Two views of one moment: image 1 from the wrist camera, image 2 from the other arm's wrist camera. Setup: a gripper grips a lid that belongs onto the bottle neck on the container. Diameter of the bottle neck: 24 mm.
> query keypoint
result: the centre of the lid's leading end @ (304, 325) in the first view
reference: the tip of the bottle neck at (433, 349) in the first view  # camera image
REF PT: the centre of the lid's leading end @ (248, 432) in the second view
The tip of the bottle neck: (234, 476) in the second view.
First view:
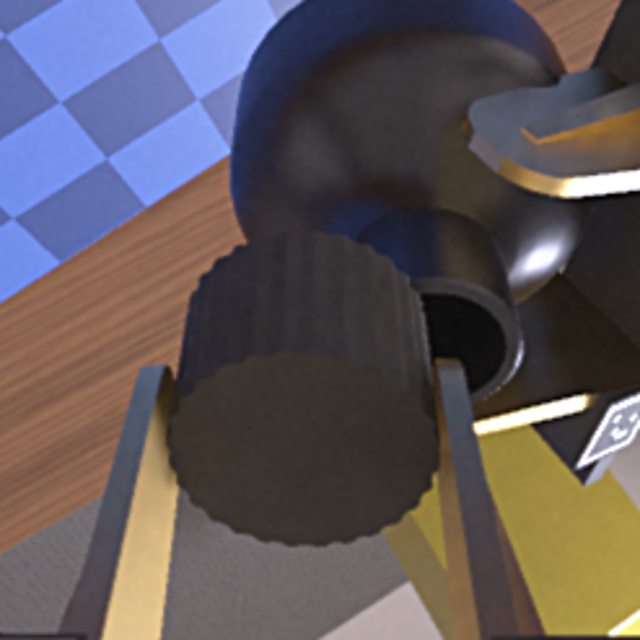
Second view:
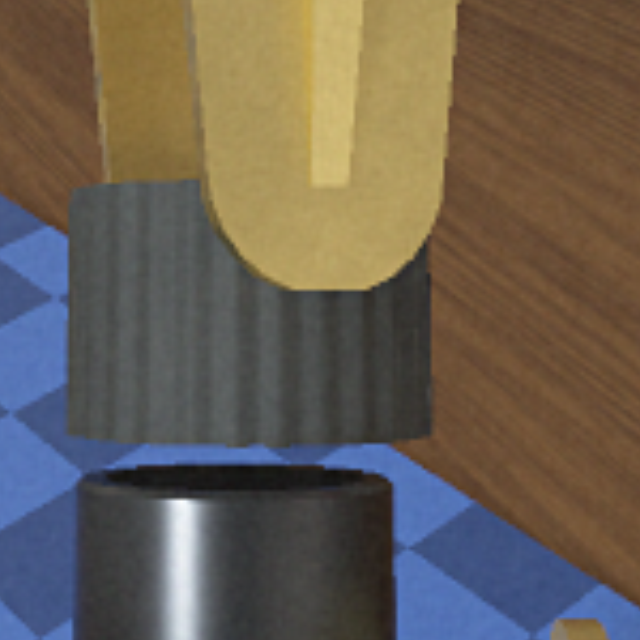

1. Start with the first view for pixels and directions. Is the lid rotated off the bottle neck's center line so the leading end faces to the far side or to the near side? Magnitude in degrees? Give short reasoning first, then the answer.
Leading end at (304, 325)
20 mm back along its center line: (302, 450)
If it were straight, that would be at (302, 450)
The difference has a component of 0.0 px to the far side
At about 6.27 px/mm, that's 0.0 / 6.27 = 0.0 mm
Its tail end leans asin(0.0 / 20) = 0° that way
Answer: 0°
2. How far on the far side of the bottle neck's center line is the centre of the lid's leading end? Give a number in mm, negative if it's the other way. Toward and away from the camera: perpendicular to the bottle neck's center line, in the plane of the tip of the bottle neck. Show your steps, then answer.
The first view: leading end at (304, 325), bottle neck at (433, 349)
The second view: leading end at (248, 432), bottle neck at (234, 476)
Let g be the gap along the axis, d the offset away from the first view's camera, and s the offset to the right in the first view
s ≈ -17.0 mm
In the first view it looks -4.4 mm out along the axis: 0.7 g + 0.71 d + 0.06 s = -4.4
In the second view it looks 3.7 mm out along the axis: 1.0 g - 0.03 d - 0.09 s = 3.7
Solving: g = 2.0 mm, d = -6.7 mm
Answer: -6.7
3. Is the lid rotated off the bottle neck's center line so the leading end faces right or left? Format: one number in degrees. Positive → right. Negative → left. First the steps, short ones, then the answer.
Leading end at (304, 325)
20 mm back along its center line: (302, 450)
If it were straight, that would be at (302, 450)
The difference has a component of 0.0 px left
At about 8.69 px/mm, that's 0.0 / 8.69 = 0.0 mm
Its tail end leans asin(0.0 / 20) = 0° that way
Answer: 0
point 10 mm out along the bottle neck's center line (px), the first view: (441, 407)
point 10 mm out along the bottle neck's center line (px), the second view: (234, 341)
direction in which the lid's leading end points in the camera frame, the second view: [0.00, 0.98, -0.19]
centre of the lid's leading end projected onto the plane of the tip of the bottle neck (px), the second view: (248, 455)
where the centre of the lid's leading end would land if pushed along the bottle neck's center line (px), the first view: (304, 315)
